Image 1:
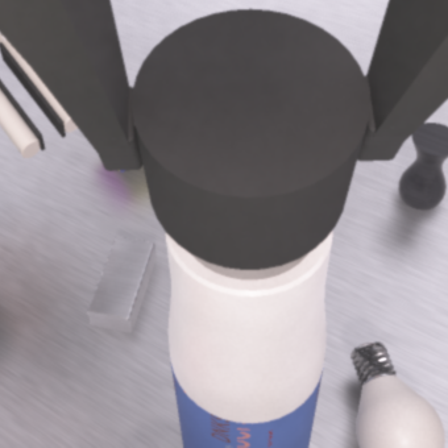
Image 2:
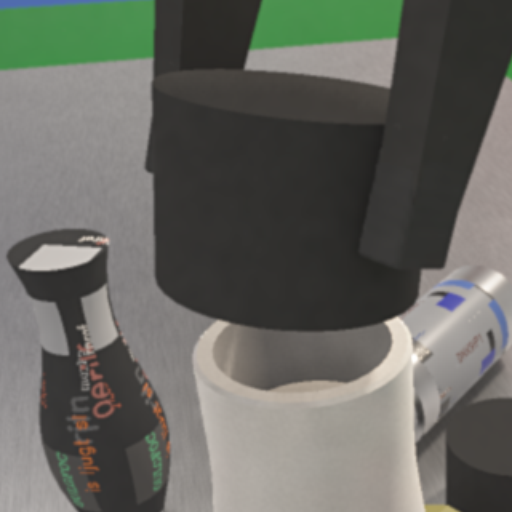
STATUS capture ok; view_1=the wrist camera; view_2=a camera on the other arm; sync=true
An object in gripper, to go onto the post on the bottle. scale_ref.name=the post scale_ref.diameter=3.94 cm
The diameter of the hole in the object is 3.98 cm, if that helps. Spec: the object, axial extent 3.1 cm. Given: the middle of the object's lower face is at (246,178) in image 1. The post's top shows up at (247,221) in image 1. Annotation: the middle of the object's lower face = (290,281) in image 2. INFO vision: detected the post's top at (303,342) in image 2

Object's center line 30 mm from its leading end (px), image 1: (248,96)
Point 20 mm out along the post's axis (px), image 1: (248,164)
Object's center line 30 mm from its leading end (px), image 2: (299,99)
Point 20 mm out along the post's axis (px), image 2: (293,240)
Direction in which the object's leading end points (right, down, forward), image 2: [-0.11, 0.89, 0.44]
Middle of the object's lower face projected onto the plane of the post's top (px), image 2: (296,347)
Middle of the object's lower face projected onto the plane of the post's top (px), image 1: (245,215)
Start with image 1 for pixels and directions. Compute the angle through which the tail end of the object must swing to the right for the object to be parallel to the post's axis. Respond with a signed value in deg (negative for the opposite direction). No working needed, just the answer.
-0.6
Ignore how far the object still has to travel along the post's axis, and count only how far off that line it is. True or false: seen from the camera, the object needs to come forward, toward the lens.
True
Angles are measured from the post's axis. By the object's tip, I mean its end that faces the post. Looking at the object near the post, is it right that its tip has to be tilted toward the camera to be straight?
Yes
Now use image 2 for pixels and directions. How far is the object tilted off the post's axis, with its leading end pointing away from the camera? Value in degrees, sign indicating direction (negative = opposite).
-6.7
